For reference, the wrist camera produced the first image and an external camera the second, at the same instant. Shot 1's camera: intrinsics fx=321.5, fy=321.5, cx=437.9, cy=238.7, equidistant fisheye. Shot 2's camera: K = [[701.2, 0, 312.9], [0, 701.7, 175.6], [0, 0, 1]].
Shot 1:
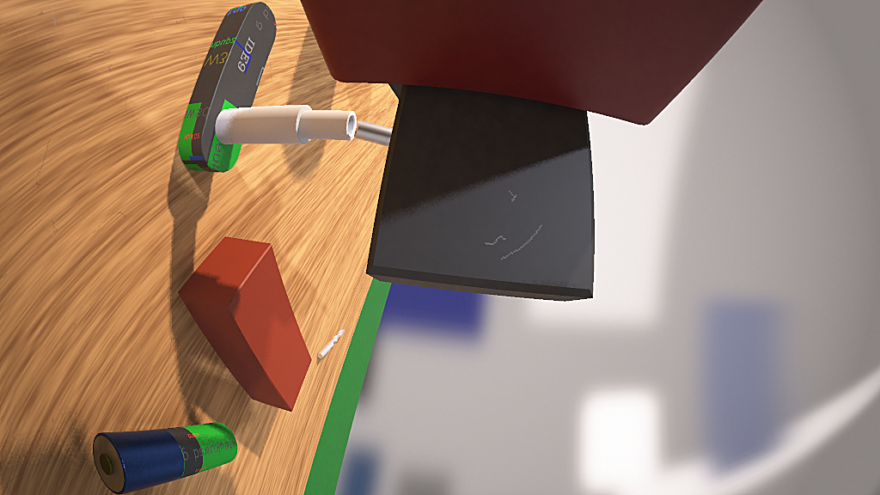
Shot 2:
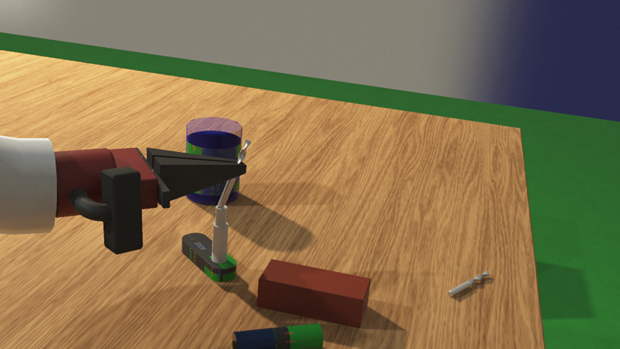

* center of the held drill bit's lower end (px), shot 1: (355, 128)
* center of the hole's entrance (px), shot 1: (351, 125)
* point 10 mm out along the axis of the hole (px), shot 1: (380, 127)
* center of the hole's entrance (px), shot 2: (221, 207)
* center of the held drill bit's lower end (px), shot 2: (220, 205)
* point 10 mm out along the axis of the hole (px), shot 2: (221, 197)
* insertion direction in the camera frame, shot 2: [-0.09, 0.92, 0.37]
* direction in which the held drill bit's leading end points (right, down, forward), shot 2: [-0.40, 0.89, 0.21]
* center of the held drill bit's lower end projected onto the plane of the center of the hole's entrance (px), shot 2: (220, 208)
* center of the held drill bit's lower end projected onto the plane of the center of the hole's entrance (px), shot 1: (349, 128)

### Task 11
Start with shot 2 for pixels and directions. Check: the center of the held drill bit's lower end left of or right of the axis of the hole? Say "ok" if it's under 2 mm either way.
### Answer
ok

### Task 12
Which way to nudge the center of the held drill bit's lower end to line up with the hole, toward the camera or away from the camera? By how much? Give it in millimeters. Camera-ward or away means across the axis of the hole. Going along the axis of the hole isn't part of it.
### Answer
2.3 mm away

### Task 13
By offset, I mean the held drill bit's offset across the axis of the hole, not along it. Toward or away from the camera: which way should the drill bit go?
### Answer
Away from the camera

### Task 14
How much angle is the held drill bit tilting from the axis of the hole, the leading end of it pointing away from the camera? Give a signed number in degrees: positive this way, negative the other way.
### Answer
-6

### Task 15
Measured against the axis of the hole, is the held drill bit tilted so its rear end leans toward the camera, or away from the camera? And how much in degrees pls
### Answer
6 degrees away
